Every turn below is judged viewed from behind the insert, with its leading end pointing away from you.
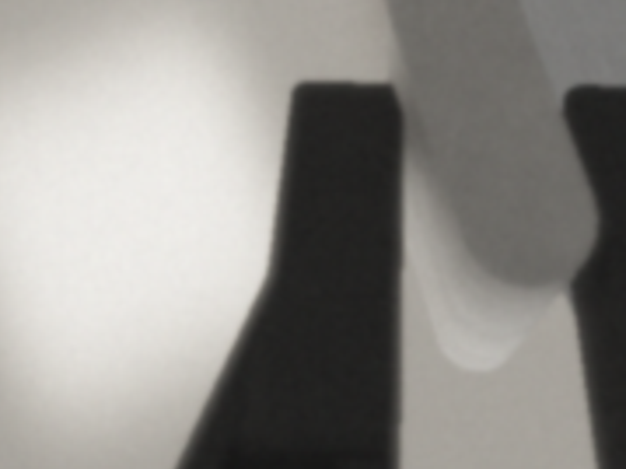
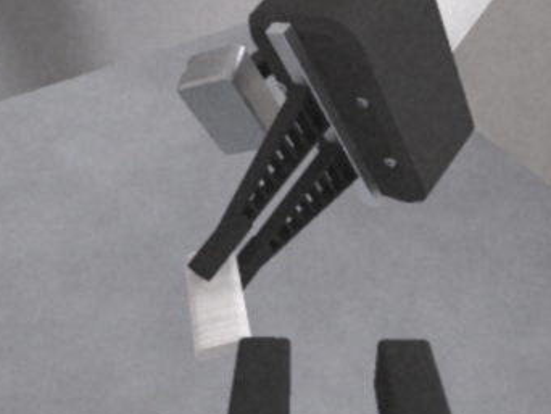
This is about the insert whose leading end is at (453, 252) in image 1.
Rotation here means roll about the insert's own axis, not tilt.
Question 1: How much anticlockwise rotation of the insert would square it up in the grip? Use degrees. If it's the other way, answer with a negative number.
-18
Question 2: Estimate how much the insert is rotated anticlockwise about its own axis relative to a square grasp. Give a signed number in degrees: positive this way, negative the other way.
18
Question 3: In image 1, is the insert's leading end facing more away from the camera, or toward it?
Away
